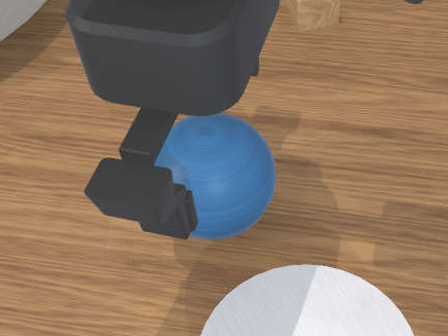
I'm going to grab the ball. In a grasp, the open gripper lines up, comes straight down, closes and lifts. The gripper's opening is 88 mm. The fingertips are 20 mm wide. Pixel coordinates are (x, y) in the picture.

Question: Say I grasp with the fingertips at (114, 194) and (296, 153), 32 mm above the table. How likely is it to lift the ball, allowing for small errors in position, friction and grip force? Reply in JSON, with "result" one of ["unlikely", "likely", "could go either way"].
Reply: {"result": "likely"}
